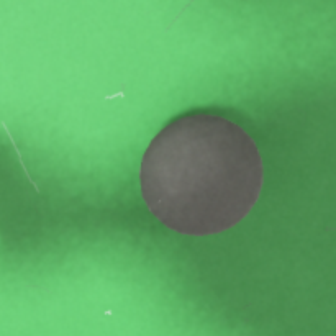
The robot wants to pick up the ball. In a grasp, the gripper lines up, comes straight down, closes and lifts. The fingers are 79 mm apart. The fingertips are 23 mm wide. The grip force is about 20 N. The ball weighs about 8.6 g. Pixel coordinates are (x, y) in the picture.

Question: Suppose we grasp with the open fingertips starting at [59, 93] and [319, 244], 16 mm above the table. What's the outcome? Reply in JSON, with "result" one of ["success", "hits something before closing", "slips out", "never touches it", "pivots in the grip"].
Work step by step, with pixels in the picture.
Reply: Way in: clear.
The fingers overlap it by 14 mm from their tips.
Width at the pads: 29 mm
Once gripped, the pads press on it about 10° from head-on.
Weight: about 8.6 g
Center of mass: [199, 176], 0 mm horizontally from the middle of where it's gripped
The pads can hold that.
Answer: {"result": "success"}
